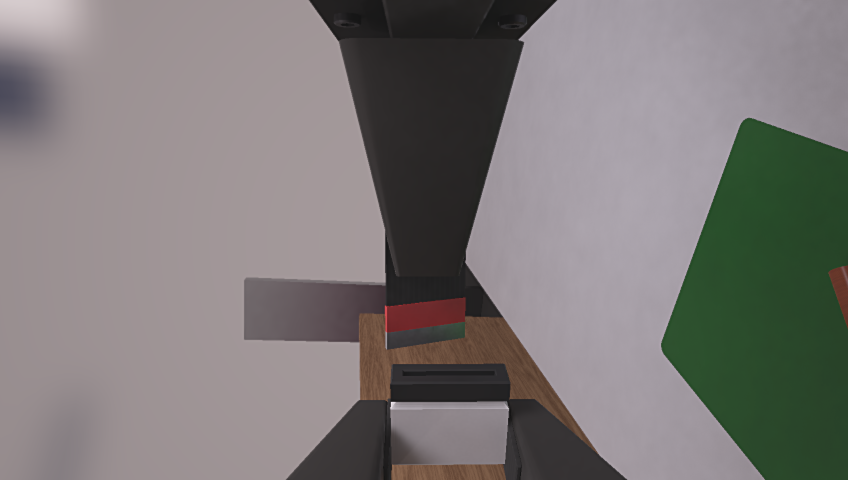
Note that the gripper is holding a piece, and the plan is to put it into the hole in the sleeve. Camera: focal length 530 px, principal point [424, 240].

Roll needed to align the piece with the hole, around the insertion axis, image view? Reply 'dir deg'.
cw 22.5
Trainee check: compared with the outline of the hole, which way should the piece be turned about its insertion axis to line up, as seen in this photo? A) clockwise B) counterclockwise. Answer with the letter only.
A
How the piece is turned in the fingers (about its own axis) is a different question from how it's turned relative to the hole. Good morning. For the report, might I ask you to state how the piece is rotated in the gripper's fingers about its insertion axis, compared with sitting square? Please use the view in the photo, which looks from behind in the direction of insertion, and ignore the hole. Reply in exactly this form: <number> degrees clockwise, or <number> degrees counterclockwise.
22.5 degrees counterclockwise
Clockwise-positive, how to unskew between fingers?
+22.5°
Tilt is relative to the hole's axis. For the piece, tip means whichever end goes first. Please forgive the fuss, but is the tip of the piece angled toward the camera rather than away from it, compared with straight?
Yes
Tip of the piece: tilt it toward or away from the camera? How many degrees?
Away, 9.6°
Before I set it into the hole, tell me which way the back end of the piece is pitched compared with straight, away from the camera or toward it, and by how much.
Away from the camera by 9.6°
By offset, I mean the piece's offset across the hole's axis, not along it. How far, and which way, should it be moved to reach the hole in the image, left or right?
5.4 mm right
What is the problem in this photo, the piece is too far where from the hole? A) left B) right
A
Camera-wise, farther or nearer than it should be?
Farther
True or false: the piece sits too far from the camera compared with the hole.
True
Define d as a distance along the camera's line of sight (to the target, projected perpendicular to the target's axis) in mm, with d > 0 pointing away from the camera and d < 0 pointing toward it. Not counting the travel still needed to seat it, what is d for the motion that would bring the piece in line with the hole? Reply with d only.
-6.8
